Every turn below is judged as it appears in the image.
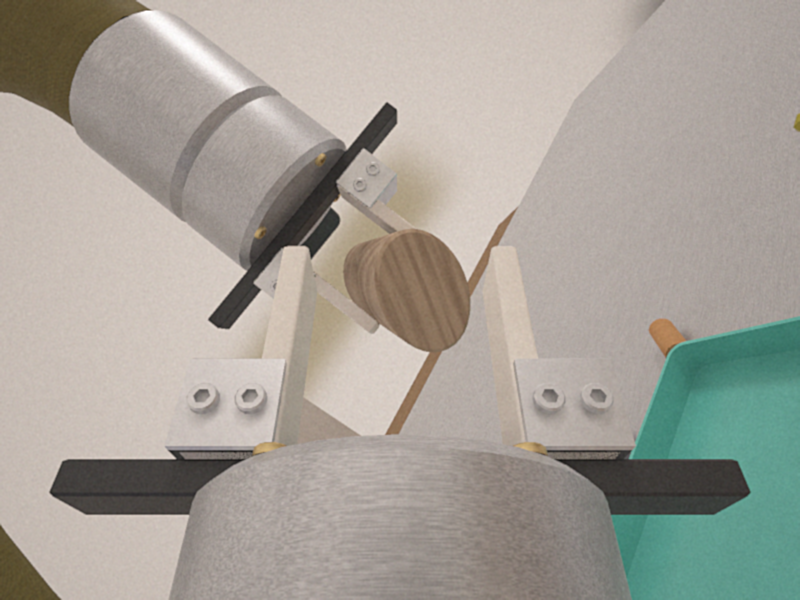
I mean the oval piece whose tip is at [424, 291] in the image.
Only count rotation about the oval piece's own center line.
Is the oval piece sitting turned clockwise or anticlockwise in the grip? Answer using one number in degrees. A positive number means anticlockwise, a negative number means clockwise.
-27.7
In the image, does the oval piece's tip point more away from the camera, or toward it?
Toward
